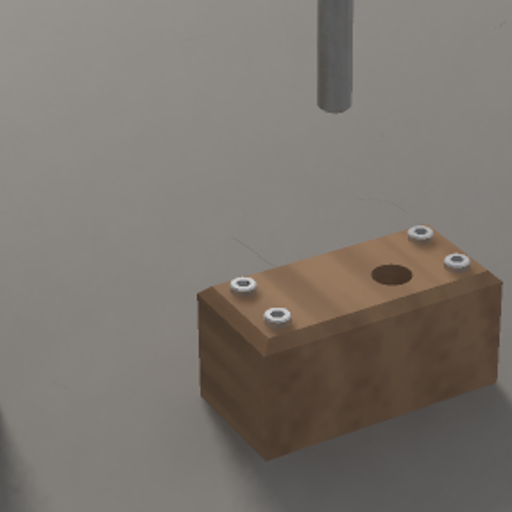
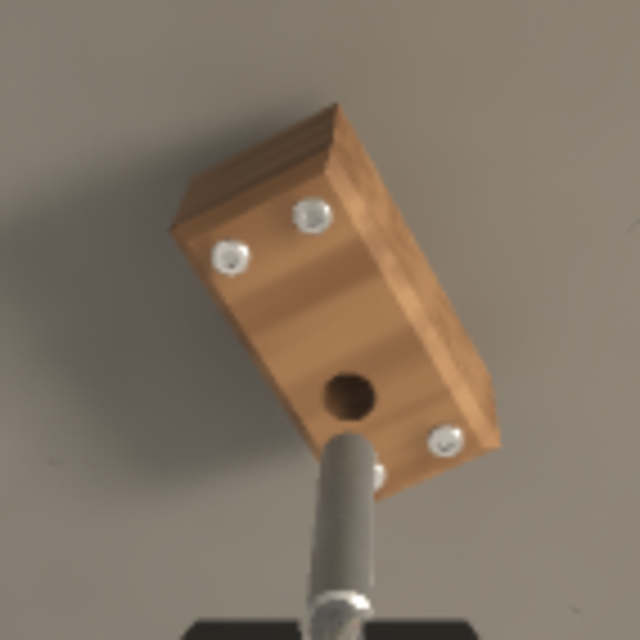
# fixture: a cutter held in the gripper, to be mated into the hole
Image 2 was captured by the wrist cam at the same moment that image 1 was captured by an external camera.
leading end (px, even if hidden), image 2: (348, 453)
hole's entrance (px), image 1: (391, 274)
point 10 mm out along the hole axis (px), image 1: (393, 221)
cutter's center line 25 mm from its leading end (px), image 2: (339, 604)
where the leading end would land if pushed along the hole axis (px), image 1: (333, 273)
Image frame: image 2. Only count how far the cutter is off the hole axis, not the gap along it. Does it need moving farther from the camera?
Yes.
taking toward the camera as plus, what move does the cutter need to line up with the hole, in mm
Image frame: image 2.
-9.6 mm
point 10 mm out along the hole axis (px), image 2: (346, 437)
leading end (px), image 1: (334, 107)
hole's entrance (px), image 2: (348, 397)
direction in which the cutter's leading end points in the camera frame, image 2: [0.00, -0.46, 0.89]
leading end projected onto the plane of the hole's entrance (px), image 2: (355, 328)
